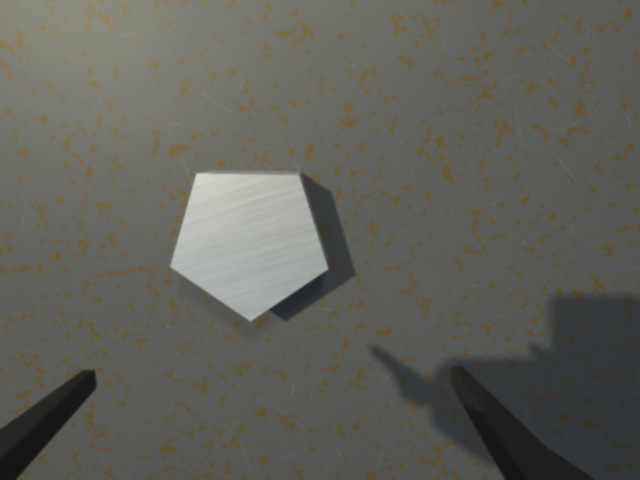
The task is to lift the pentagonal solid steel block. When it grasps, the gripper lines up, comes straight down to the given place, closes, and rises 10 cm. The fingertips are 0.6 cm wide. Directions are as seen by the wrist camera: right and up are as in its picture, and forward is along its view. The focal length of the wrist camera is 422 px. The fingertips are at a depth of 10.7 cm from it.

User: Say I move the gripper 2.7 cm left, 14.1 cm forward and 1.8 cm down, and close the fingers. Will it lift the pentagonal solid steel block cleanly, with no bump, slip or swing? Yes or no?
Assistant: No

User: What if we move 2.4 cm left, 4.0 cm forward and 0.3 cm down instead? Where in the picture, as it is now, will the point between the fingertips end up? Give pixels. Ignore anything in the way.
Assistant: [217, 349]
